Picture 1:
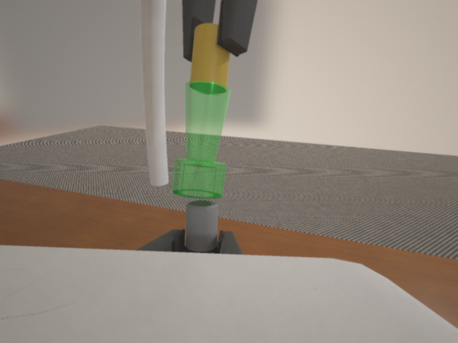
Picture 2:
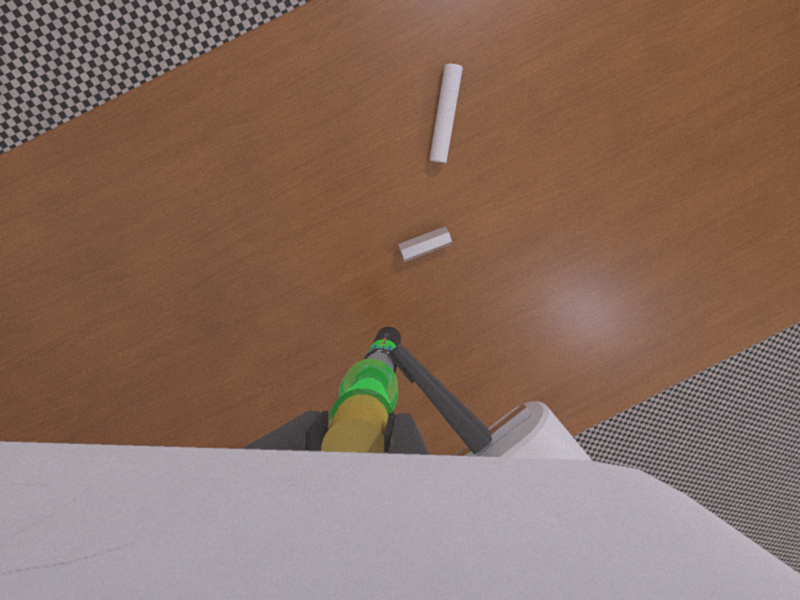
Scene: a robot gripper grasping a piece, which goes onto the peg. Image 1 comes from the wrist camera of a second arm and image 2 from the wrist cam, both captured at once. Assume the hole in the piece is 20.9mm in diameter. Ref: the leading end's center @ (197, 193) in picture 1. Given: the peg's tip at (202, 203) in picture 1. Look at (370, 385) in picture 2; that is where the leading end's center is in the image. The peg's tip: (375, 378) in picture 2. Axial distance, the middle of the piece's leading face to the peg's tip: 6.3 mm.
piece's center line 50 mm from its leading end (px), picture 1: (205, 116)
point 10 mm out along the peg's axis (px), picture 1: (202, 188)
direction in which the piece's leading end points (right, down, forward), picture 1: [-0.11, 0.99, 0.06]
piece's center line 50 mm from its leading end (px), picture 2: (364, 409)
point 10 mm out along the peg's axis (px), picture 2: (373, 383)
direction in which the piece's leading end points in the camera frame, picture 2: [-0.02, -0.02, 1.00]
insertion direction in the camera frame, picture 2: [0.03, -0.08, 1.00]
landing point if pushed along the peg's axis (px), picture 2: (371, 382)
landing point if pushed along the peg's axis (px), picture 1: (197, 203)

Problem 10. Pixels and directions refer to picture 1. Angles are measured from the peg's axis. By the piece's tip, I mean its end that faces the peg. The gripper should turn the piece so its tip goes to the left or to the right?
So the tip goes to the right.

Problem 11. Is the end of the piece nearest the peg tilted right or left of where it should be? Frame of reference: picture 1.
left
